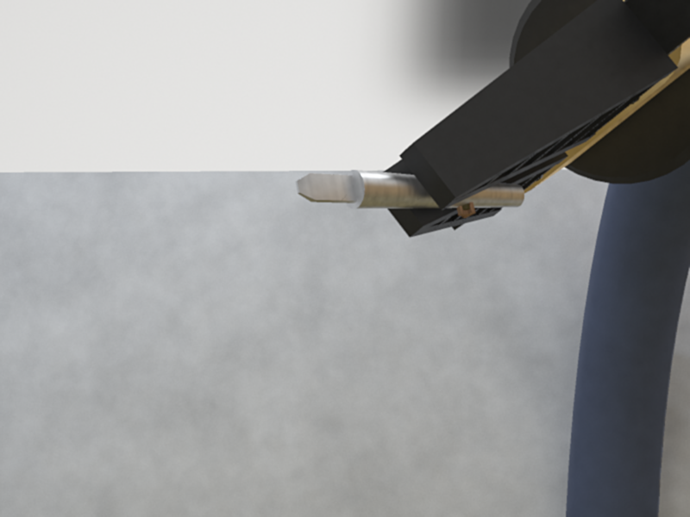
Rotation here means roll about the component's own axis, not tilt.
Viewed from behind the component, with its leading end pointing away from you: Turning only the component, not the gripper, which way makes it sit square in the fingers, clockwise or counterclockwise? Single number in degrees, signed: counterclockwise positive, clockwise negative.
-12

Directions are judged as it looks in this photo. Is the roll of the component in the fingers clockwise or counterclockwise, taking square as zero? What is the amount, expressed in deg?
clockwise, 12 deg
